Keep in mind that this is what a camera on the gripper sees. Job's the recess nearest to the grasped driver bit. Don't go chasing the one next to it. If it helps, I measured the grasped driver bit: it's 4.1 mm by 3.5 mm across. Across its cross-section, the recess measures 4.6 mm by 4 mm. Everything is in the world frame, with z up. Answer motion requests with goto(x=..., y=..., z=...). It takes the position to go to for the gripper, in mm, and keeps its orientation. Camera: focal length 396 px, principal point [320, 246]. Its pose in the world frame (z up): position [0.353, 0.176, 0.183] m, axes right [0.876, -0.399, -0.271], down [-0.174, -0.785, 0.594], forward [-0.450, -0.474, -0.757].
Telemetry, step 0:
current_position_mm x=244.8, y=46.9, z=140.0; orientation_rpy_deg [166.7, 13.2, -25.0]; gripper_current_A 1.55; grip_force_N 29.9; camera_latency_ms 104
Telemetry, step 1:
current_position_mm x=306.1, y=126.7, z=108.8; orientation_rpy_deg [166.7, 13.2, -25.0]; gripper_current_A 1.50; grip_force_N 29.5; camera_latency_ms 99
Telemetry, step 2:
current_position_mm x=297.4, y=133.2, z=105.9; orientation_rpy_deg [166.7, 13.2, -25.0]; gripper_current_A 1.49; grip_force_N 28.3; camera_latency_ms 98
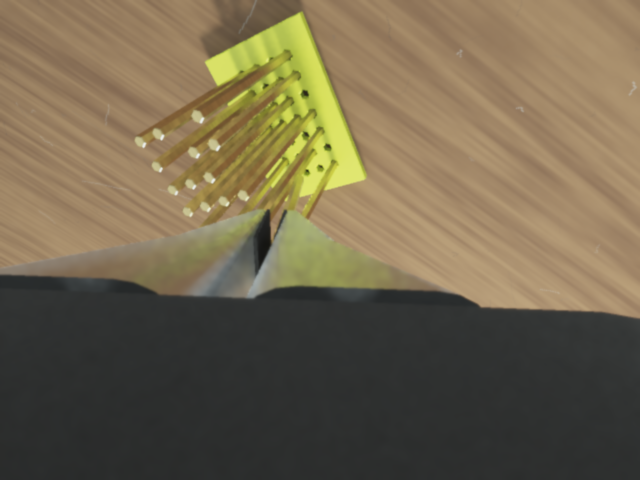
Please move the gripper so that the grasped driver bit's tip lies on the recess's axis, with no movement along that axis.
goto(x=297.0, y=129.6, z=105.9)
